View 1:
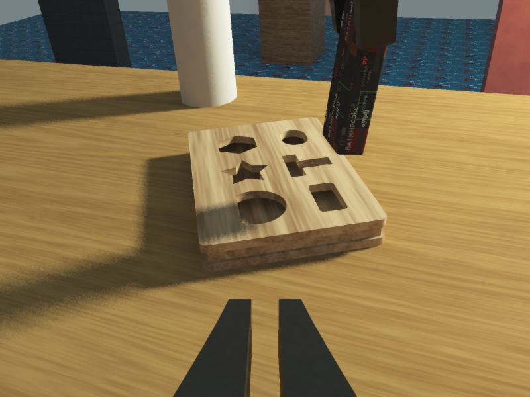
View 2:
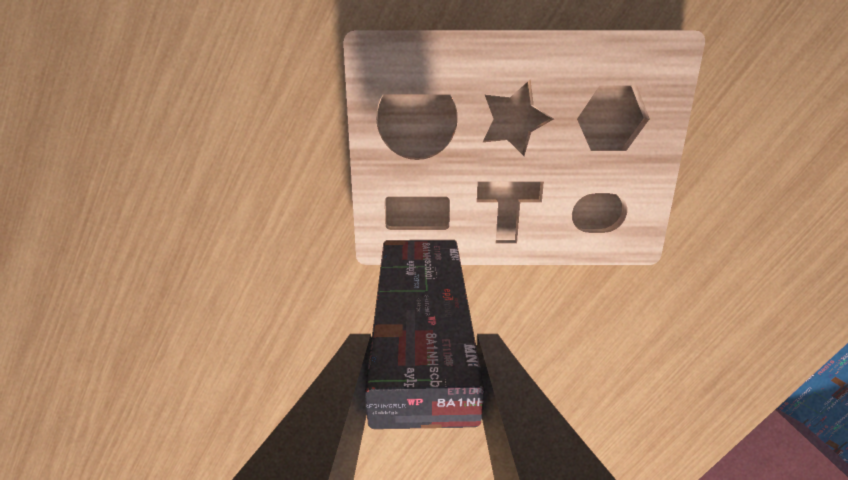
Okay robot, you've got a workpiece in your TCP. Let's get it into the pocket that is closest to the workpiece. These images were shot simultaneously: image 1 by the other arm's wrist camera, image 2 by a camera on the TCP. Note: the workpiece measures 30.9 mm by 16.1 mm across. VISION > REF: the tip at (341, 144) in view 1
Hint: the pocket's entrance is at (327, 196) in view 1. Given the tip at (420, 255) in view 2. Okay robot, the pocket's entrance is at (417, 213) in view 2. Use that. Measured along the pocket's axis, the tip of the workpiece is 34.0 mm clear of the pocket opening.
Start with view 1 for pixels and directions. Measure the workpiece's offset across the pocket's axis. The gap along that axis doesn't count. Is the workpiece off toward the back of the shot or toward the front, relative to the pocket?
Toward the back
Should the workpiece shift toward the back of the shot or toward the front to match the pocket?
Toward the front
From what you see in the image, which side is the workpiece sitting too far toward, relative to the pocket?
The right
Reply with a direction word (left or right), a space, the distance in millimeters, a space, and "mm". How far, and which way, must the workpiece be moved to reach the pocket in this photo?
left 8 mm
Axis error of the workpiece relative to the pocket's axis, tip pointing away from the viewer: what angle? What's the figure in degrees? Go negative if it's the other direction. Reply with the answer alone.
-4.1
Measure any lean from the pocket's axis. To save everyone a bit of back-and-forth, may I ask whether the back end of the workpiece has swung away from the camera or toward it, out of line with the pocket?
Away
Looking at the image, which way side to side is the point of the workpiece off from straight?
Left
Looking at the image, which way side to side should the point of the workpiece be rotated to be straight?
Right
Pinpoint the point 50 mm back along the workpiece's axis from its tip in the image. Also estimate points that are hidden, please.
(358, 57)
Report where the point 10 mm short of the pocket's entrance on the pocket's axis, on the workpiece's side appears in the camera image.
(327, 182)
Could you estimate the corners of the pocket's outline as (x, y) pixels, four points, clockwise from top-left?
(307, 185), (332, 181), (348, 208), (320, 212)
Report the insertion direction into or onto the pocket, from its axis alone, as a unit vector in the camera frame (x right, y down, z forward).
[0.05, 0.84, 0.54]
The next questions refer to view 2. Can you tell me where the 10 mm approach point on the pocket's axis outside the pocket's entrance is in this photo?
(417, 219)
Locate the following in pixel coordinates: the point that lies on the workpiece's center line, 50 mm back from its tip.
(422, 335)
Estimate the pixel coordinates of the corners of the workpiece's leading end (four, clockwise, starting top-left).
(382, 239), (457, 238), (455, 271), (384, 272)
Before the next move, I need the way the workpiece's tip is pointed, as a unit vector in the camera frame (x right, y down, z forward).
[-0.02, -0.48, 0.87]
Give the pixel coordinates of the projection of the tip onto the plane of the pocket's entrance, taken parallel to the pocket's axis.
(420, 230)
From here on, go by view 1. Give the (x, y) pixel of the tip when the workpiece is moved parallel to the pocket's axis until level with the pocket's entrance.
(339, 193)
